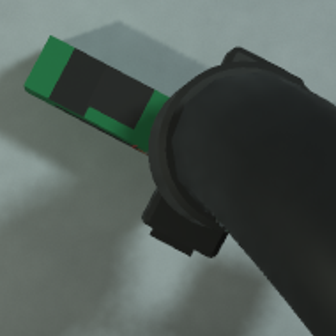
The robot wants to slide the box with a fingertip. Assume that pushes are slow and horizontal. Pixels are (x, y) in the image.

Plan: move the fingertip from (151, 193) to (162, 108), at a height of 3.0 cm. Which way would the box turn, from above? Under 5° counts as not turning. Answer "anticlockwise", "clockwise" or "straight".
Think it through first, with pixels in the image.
In the image, it goes mostly up.
The center of mass is at (104, 99).
The push's line passes right of the center of mass.
Pushing up, right of the center of mass, turns it counterclockwise.
Answer: anticlockwise
